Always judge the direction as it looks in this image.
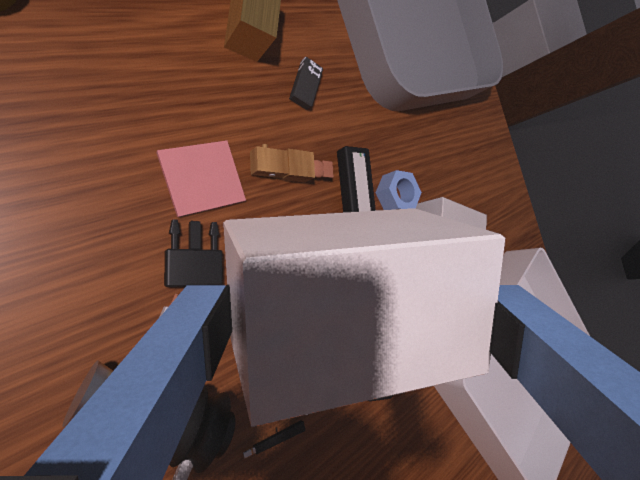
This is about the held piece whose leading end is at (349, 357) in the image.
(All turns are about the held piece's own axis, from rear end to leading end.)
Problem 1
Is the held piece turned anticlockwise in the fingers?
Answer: Yes
